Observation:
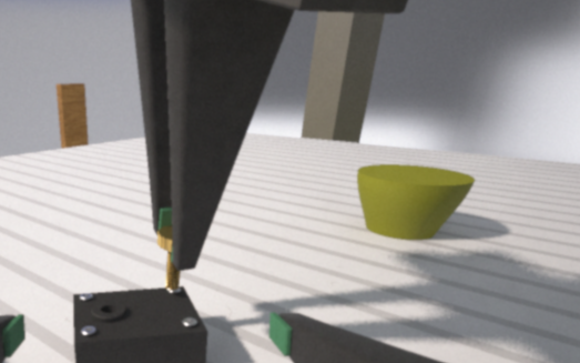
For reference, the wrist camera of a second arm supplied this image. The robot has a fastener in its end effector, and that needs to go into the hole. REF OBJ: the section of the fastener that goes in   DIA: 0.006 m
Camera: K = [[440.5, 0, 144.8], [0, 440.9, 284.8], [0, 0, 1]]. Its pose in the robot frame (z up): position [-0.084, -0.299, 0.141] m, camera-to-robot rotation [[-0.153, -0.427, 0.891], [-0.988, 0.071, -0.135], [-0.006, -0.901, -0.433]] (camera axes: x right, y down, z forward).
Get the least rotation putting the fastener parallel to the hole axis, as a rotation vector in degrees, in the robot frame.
[-1, 7, 0]
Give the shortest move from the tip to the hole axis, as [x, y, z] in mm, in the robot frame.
[-10.9, 27.4, 0.0]
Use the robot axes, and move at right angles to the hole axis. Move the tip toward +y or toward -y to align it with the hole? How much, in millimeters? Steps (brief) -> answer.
Move to the right ≈ -25.5 mm, along [-0.14, -0.99, 0.00]
Move further from the camera ≈ -14.7 mm, along [0.99, -0.14, 0.00]
y: -25.5 × -0.99 + -14.7 × -0.14 = 27.3 mm
So: 27.3 mm +y
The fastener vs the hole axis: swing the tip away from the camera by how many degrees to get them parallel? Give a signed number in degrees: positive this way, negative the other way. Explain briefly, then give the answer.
Tip at (172, 287)
10 mm back along its center line: (173, 266)
If it were straight, that would be at (172, 264)
The difference has a component of 1.1 px nearer to the camera
At about 0.98 px/mm, that's 1.1 / 0.98 = 1.1 mm
Its rear end leans asin(1.1 / 10) = 6° that way, so its tip points further from the camera
So: -6
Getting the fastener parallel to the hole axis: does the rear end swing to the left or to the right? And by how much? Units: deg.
2 degrees left
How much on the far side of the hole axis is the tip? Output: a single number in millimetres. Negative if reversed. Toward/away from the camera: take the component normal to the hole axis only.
14.7
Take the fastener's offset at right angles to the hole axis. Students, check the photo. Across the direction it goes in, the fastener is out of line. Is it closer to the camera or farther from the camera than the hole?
Farther
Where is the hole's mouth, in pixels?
(108, 308)
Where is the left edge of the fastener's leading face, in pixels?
(165, 286)
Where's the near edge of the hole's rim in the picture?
(108, 313)
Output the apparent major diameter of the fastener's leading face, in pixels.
14
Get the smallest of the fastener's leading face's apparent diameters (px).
7
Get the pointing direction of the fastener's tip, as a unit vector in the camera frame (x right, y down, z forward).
[-0.03, 0.85, 0.53]
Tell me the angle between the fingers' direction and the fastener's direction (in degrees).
7
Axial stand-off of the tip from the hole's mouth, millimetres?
2.0 mm
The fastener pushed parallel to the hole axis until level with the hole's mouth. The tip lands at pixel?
(172, 291)
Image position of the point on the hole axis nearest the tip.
(108, 304)
